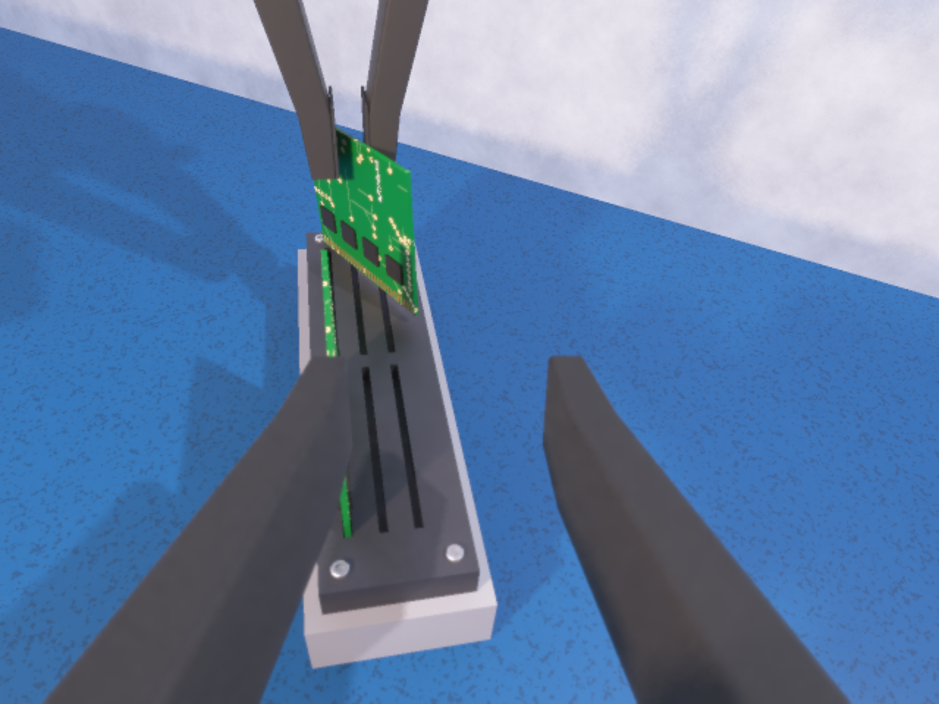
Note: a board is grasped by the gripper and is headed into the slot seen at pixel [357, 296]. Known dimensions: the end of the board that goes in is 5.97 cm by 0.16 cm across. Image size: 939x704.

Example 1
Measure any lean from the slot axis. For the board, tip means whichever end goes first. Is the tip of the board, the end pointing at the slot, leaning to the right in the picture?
Yes
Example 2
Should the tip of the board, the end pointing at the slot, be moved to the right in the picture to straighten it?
No
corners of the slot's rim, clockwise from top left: (348,247), (354,246), (367,354), (360,354)
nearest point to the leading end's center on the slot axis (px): (356,289)
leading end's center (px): (368,275)
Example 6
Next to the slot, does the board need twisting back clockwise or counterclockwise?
clockwise
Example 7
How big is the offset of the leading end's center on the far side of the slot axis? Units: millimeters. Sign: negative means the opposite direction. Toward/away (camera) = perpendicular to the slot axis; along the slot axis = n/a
8
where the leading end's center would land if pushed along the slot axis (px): (368,281)
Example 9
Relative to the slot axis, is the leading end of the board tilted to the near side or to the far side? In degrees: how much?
near side, 3 degrees
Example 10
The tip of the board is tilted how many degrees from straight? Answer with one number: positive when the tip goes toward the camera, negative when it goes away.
+3°
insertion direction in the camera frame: [-0.06, 0.72, 0.69]
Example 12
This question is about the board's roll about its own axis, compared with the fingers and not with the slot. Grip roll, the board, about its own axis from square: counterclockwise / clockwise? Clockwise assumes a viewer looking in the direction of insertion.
counterclockwise
